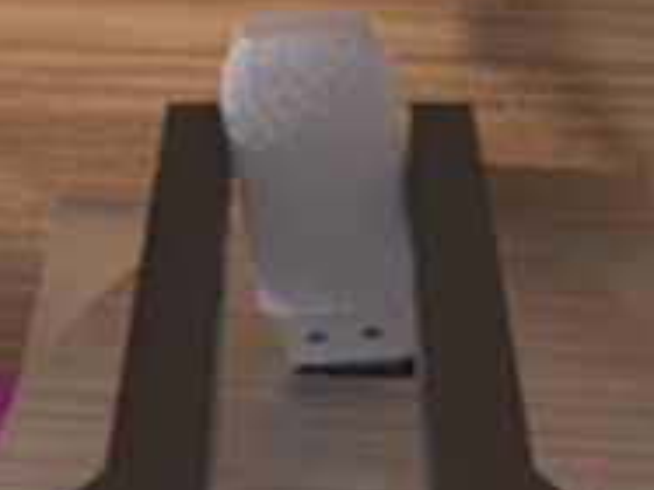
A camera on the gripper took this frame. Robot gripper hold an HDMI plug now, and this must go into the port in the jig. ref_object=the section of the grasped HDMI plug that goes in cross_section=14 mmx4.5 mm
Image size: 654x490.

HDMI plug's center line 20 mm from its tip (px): (328, 214)
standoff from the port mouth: 5 mm
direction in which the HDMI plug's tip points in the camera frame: [0.12, 0.85, 0.51]

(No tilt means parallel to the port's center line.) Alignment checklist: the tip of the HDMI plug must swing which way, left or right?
left

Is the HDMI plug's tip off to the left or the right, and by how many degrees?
The right, 11°

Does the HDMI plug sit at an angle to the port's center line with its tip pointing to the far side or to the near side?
near side

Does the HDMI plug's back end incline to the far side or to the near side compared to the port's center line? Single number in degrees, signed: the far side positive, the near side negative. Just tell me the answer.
16

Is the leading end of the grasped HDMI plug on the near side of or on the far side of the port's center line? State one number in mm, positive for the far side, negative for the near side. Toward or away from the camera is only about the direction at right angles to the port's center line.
-1
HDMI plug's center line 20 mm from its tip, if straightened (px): (358, 255)
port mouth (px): (355, 358)

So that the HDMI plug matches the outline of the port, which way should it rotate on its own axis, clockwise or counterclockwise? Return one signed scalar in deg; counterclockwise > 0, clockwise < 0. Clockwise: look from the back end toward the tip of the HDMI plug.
-2
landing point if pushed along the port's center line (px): (346, 367)
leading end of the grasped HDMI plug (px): (348, 348)

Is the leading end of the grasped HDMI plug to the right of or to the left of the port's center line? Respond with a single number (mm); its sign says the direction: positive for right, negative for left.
-1

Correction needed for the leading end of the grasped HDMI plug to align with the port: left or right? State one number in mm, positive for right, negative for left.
1
